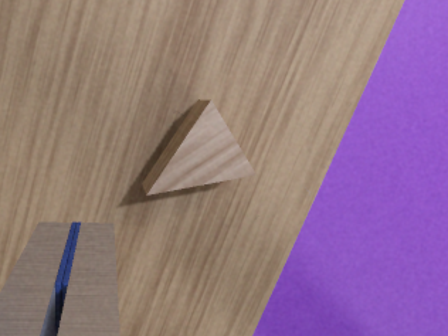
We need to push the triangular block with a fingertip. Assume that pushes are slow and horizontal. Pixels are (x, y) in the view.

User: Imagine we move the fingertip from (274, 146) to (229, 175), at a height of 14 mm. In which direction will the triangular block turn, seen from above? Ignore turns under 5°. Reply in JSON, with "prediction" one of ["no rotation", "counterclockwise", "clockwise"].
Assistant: {"prediction": "clockwise"}
